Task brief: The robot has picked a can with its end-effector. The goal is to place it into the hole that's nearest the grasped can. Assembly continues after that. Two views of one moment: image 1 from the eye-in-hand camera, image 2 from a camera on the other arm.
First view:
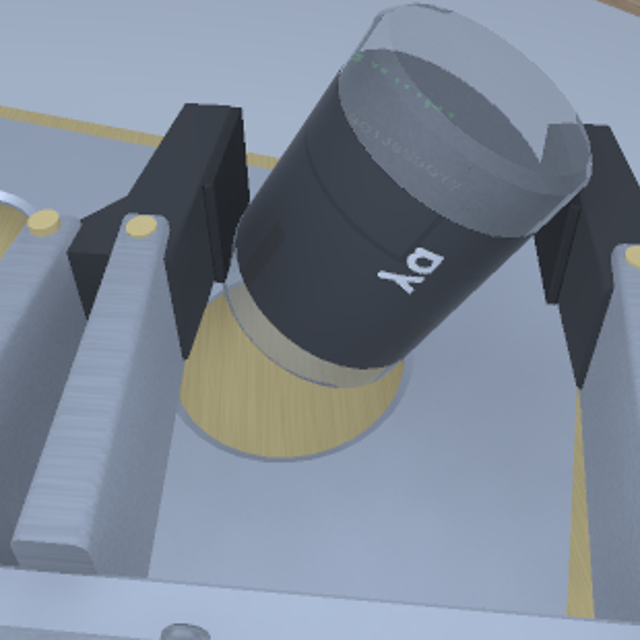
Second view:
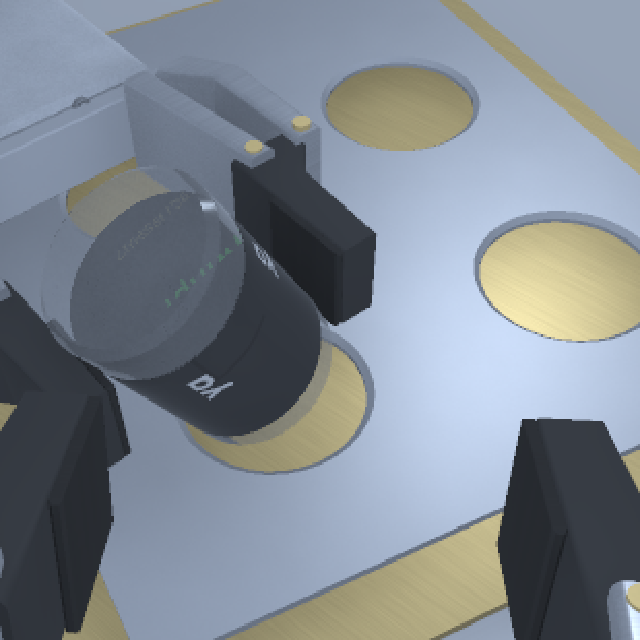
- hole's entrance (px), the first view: (289, 346)
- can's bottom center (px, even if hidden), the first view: (313, 295)
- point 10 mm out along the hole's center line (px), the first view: (288, 316)
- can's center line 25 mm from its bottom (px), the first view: (374, 223)
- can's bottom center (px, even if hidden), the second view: (256, 365)
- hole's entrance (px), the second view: (273, 391)
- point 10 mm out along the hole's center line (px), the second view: (271, 367)
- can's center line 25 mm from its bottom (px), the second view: (209, 328)
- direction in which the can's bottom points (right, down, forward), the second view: [0.45, 0.28, 0.85]
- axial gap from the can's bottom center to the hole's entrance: 15.7 mm
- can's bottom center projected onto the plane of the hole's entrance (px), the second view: (259, 403)
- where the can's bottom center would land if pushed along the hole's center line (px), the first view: (315, 344)
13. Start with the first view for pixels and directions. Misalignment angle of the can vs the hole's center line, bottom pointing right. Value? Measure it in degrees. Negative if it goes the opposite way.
-28
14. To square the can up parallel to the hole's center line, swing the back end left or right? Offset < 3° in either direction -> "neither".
left
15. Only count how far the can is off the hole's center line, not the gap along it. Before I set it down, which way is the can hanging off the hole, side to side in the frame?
Right
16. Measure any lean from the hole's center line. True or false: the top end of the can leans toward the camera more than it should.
True
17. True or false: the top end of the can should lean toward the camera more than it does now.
False
